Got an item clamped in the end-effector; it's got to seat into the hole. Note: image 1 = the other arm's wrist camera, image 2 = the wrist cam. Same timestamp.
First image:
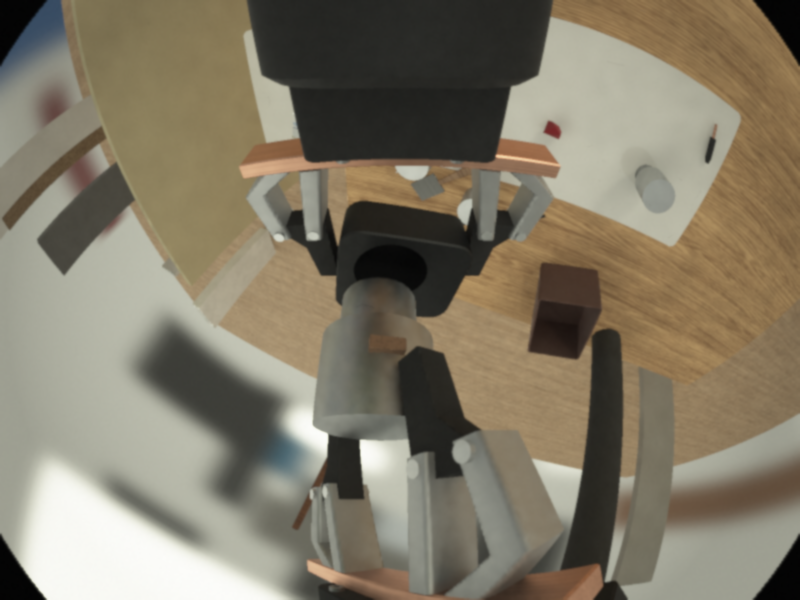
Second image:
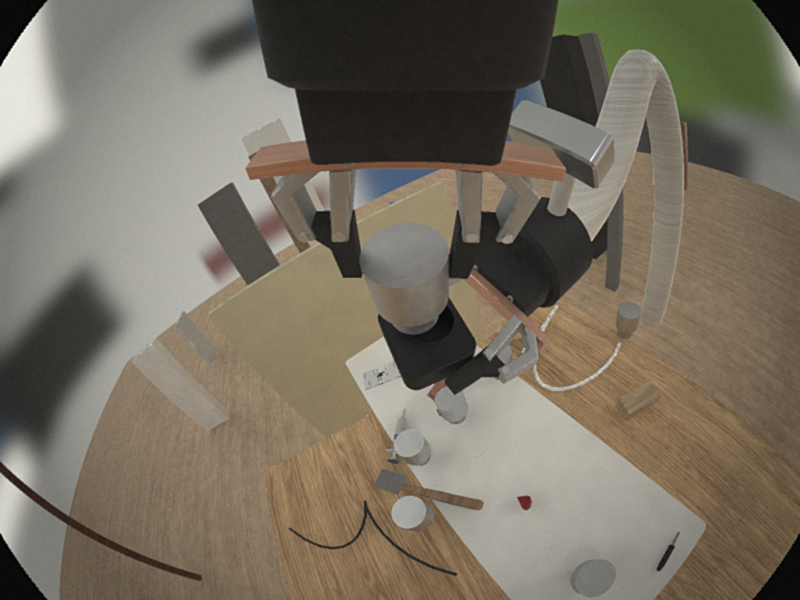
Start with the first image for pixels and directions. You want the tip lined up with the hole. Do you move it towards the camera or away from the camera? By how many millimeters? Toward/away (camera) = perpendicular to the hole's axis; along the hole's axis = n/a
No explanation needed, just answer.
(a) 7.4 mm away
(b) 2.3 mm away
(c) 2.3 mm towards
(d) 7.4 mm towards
d
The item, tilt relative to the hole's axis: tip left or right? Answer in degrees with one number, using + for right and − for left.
0
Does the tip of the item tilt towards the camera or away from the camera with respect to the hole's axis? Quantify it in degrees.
1 deg towards
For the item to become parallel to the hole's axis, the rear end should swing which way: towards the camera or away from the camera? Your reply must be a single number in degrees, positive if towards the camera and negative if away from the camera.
+1
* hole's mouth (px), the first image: (390, 272)
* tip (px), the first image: (379, 300)
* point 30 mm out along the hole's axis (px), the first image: (390, 335)
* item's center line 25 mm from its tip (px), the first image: (377, 354)
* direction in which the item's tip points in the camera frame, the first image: [-0.01, -0.79, 0.61]
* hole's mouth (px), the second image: (429, 320)
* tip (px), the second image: (414, 313)
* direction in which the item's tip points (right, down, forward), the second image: [0.14, 0.56, 0.81]
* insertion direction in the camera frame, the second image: [0.12, 0.57, 0.82]
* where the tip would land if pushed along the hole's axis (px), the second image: (415, 320)
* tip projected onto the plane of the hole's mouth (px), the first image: (379, 284)
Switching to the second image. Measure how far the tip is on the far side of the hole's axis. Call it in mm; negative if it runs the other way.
+0.6
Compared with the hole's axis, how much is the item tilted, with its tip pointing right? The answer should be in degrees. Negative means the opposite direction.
+1
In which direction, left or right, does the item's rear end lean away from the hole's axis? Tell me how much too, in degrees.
1 deg left
